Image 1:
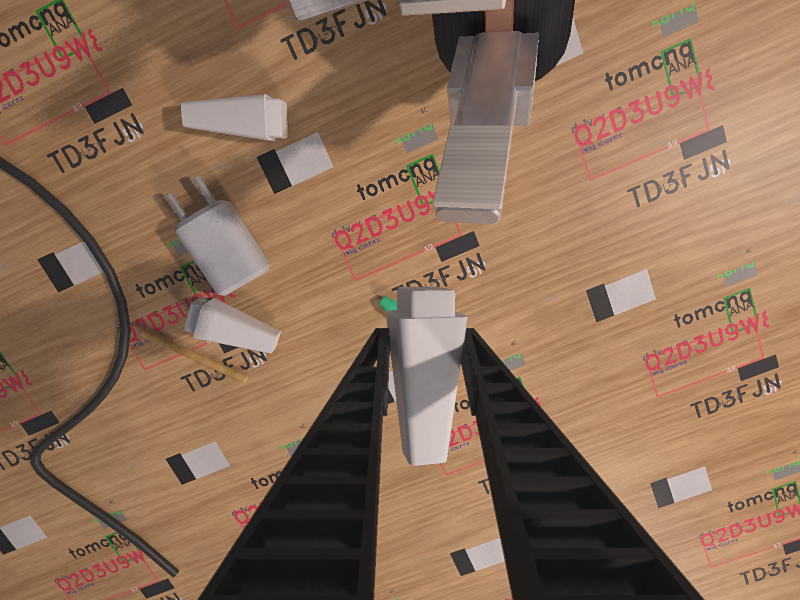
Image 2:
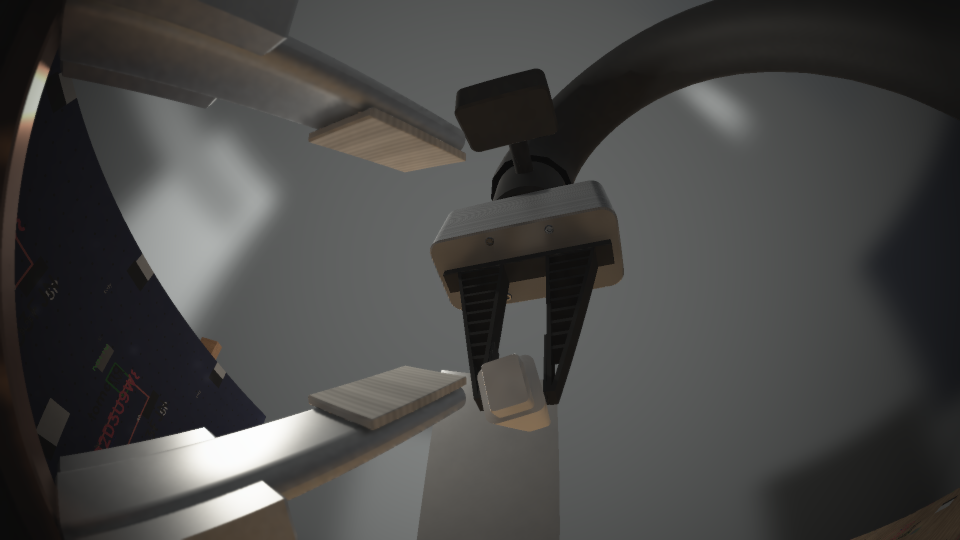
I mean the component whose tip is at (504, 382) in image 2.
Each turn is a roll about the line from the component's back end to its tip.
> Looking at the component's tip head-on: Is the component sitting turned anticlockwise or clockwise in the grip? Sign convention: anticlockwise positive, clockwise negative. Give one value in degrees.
12
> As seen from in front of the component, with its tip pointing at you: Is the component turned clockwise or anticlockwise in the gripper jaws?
Anticlockwise
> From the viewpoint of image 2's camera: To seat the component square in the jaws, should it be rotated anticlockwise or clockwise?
Clockwise
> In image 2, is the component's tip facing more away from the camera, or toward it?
Toward
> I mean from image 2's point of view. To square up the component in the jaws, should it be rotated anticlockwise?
No
